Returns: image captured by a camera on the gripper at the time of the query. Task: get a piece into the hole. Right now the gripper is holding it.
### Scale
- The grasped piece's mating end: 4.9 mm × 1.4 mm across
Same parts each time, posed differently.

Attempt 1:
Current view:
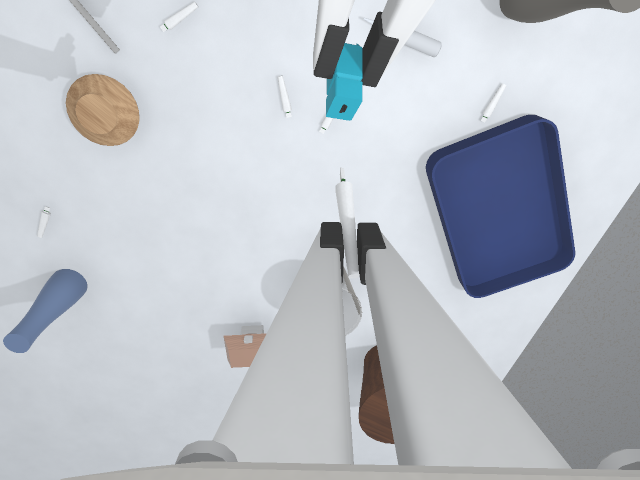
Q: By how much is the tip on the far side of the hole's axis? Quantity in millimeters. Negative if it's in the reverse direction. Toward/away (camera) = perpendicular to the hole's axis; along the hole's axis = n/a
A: 1
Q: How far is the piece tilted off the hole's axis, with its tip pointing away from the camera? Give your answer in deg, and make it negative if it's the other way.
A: 4
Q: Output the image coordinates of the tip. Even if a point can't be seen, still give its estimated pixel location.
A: [341, 170]

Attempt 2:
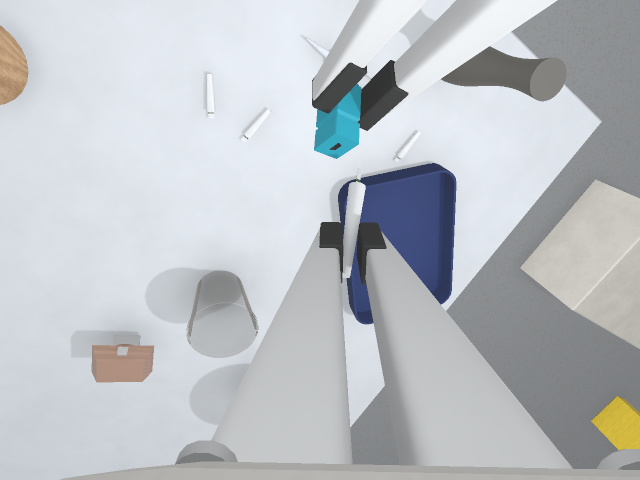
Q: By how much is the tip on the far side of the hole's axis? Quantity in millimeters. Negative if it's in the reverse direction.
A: 5
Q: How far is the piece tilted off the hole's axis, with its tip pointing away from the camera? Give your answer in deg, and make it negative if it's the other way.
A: 4
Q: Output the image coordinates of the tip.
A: [359, 171]

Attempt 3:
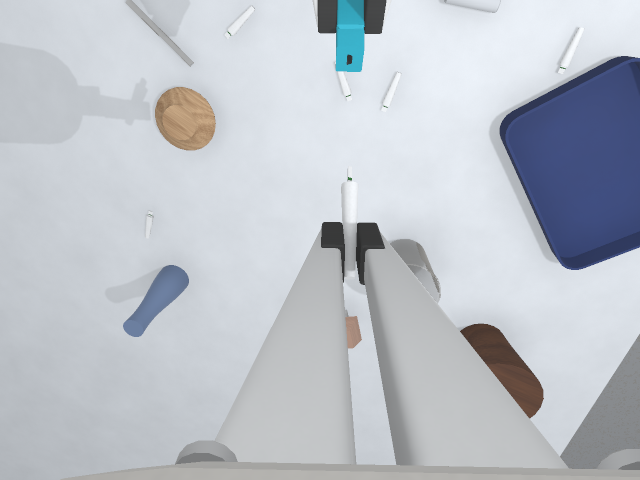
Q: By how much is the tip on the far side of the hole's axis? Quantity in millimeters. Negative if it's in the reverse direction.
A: 0
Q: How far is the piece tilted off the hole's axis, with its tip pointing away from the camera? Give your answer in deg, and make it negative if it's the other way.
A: 0
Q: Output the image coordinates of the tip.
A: [349, 168]

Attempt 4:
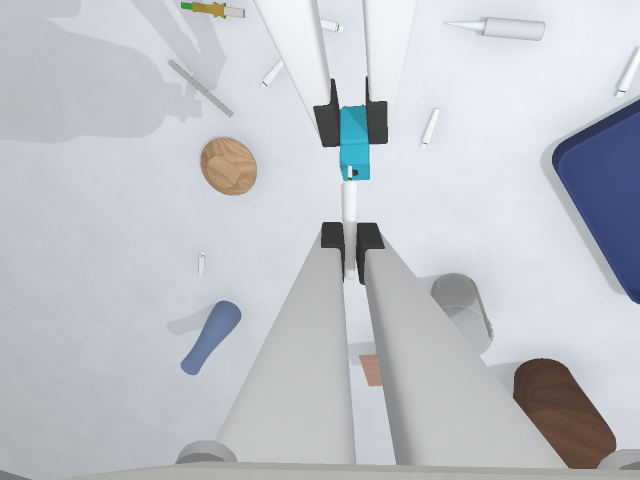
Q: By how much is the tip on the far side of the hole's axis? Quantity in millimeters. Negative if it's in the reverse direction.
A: -8
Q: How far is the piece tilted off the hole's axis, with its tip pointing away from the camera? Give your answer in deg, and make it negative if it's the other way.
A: -1
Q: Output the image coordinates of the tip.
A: [349, 168]

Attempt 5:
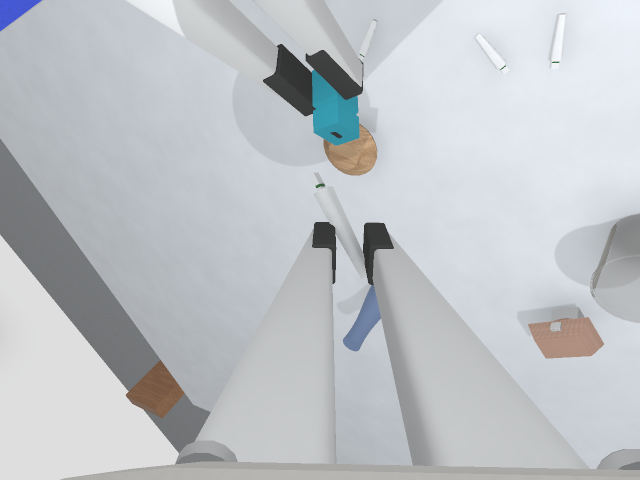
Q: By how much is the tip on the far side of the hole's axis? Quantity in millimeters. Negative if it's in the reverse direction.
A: 2
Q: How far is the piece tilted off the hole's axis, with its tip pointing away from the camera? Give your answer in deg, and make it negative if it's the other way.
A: -7
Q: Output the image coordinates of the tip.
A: [314, 173]

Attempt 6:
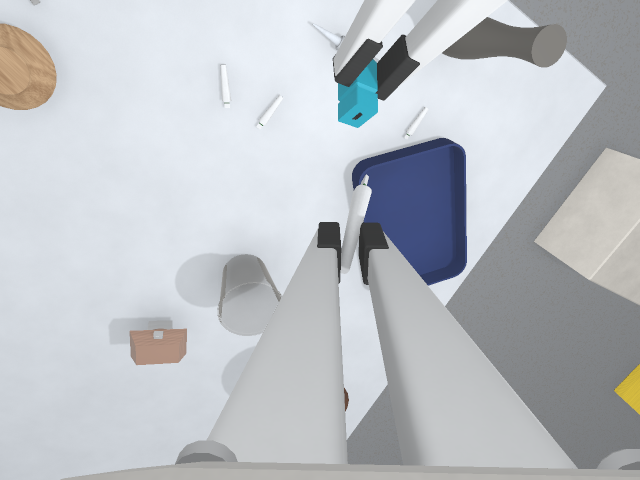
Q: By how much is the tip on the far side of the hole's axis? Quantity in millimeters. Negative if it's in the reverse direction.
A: -4
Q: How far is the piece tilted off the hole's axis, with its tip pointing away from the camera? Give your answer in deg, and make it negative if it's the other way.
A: 17
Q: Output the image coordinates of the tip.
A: [365, 178]

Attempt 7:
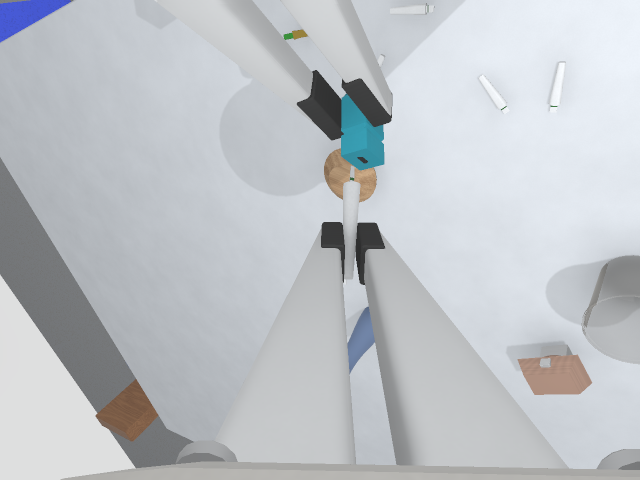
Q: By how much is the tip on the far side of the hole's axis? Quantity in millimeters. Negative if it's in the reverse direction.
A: 1
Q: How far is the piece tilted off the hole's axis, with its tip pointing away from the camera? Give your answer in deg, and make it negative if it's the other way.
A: 0
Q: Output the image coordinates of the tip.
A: [352, 168]

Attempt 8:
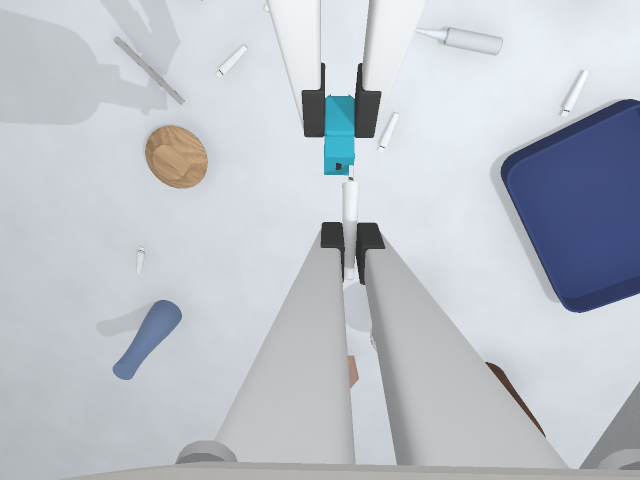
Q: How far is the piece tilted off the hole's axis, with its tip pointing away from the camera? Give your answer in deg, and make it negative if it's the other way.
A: -4
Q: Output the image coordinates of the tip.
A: [351, 167]
